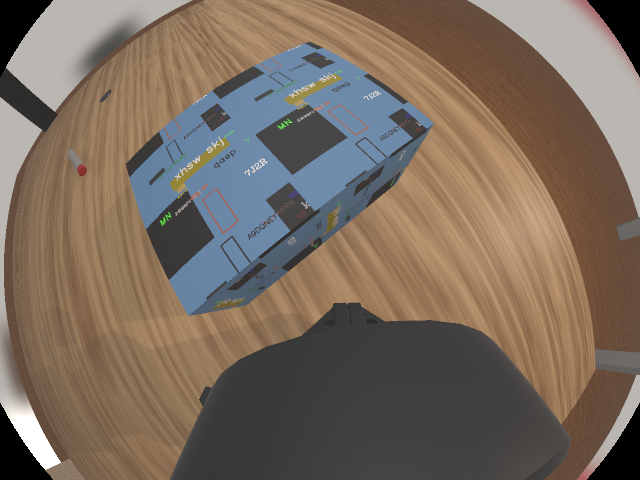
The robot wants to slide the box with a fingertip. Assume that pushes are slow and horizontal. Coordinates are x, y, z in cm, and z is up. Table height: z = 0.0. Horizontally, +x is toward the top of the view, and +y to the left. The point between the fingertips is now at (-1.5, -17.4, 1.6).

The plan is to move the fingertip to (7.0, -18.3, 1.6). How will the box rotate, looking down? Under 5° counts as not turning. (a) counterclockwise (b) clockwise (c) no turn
a

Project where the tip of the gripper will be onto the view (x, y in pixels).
(358, 152)

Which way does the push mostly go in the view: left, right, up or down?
up
